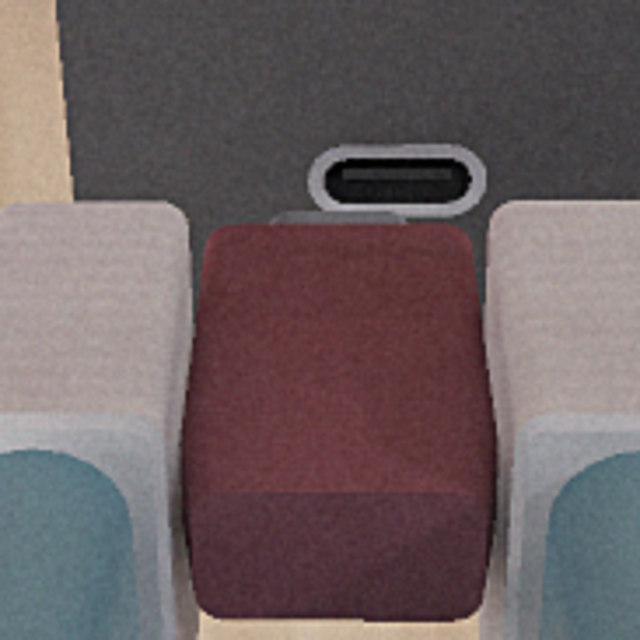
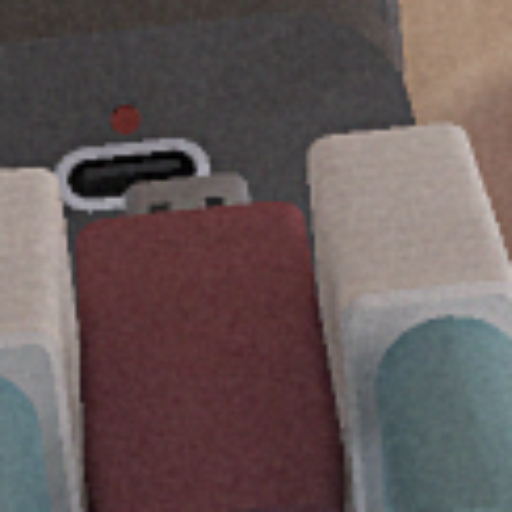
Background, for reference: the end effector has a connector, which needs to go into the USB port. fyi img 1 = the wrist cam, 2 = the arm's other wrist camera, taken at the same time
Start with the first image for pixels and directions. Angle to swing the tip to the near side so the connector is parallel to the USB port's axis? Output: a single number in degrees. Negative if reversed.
6
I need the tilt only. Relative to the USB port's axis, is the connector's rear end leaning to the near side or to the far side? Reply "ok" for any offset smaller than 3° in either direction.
near side
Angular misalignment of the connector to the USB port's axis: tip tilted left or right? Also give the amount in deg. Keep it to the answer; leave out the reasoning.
0°
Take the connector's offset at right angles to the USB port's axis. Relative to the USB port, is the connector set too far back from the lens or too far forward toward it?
Too far back from the lens, 0.7 mm.
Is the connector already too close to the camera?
No
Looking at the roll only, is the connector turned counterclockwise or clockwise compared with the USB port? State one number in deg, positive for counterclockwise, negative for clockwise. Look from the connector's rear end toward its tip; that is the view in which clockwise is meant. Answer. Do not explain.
0
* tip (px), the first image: (338, 229)
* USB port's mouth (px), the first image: (397, 180)
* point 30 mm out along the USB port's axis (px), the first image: (412, 491)
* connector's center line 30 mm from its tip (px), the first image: (338, 508)
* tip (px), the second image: (185, 190)
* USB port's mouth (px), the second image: (132, 174)
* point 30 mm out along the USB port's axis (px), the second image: (148, 434)
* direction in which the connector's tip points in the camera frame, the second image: [-0.06, -0.42, 0.91]
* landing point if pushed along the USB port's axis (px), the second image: (182, 159)
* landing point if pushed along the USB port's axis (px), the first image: (338, 192)
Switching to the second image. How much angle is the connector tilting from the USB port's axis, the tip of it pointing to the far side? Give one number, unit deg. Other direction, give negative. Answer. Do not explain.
-6
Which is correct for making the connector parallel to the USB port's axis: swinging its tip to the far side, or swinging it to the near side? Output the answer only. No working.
far side
